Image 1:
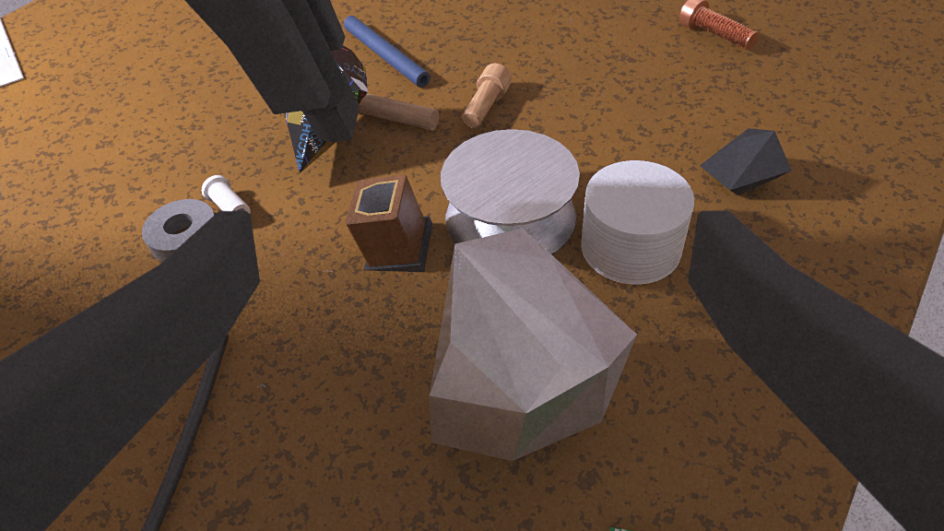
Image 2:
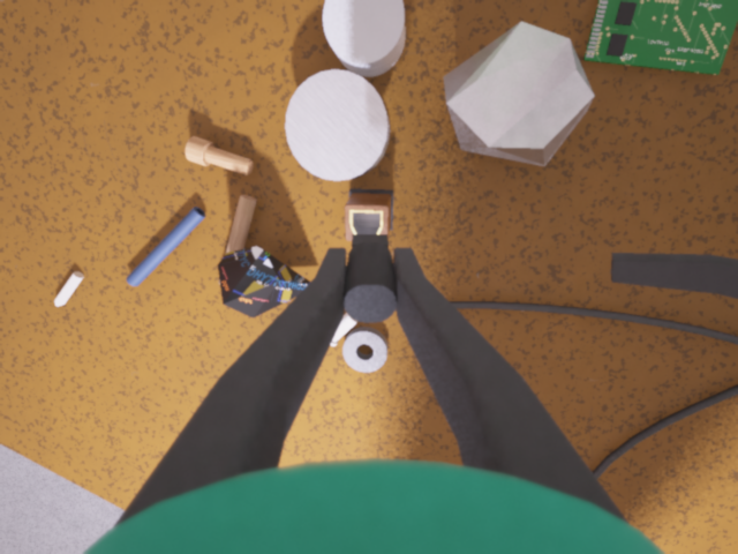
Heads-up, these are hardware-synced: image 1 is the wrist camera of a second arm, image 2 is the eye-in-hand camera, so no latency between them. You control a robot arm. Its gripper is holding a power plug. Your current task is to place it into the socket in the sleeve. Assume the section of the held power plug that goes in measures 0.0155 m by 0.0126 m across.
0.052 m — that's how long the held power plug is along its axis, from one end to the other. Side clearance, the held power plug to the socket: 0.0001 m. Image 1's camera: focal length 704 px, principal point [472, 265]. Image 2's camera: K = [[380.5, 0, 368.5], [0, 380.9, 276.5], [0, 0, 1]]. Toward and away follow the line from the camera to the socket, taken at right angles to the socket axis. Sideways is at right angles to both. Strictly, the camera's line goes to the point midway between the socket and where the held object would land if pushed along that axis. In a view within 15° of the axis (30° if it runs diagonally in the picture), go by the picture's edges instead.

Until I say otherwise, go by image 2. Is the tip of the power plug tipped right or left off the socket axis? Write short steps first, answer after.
Tip at [369, 247]
50 mm back along its center line: [370, 300]
If it were straight, that would be at [354, 303]
The difference has a component of 14.5 px right
At about 2.99 px/mm, that's 14.5 / 2.99 = 4.8 mm
Its back end leans asin(4.8 / 50) = 6° that way, so its tip points left
Answer: left
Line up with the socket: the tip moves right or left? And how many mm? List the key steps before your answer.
Tip at [369, 247], socket at [366, 223]
Gap along the axis ≈ 39.8 mm
Pushed straight in, it lands at [377, 220]
Its miss has a component of 9.6 px right
Scale that way ≈ 1.83 px/mm
Offset = 9.6 / 1.83 = 5.2 mm
Answer: 5.2 mm left
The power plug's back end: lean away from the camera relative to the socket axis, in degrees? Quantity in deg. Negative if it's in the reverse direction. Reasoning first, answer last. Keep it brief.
If it were straight, the power plug would be seen about 23° from end-on
It's seen about 21° from end-on
Its back end leans 23 - 21 = 2° closer to the camera, so its tip points farther from the camera
Answer: -2
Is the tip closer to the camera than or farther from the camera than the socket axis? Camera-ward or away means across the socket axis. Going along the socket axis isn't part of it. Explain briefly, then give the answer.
Image 2: tip at [369, 247], socket at [366, 223]
Image 1: tip at [338, 125], socket at [376, 198]
Let g be the gap along the axis, d the offset away from image 2's camera, and s the offset to the right in image 2
s ≈ 5.3 mm
In image 2 it looks 9.3 mm out along the axis: 0.33 g + 0.94 d - 0.04 s = 9.3
In image 1 it looks 27.0 mm out along the axis: 0.78 g + 0.44 d - 0.45 s = 27.0
Solving: g = 39.9 mm, d = -3.9 mm
Answer: closer
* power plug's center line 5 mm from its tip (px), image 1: [332, 114]
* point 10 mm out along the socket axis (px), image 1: [366, 179]
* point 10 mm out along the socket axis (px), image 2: [364, 230]
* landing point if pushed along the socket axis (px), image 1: [378, 209]
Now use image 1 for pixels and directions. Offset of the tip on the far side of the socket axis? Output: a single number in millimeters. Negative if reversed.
-6.5
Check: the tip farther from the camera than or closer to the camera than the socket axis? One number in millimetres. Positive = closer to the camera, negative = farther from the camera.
6.5
